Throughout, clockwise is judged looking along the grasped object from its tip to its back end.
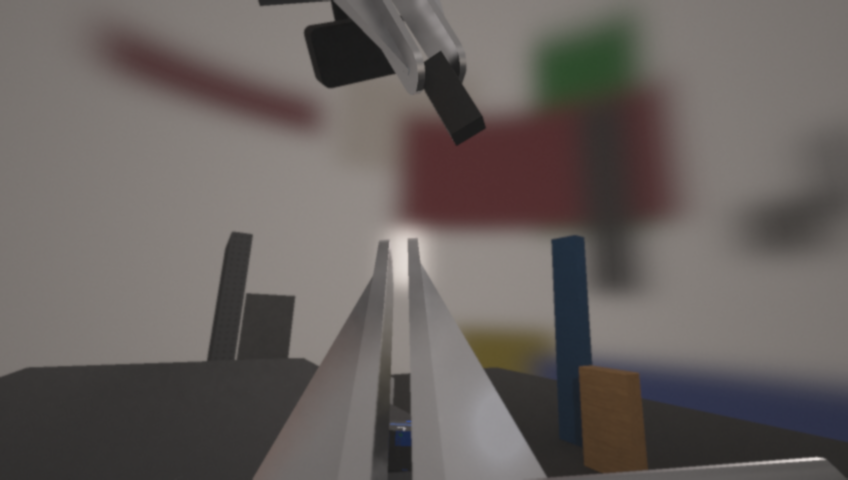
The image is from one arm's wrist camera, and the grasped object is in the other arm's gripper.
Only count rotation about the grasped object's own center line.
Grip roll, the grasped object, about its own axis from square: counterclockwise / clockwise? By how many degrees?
31 degrees counterclockwise
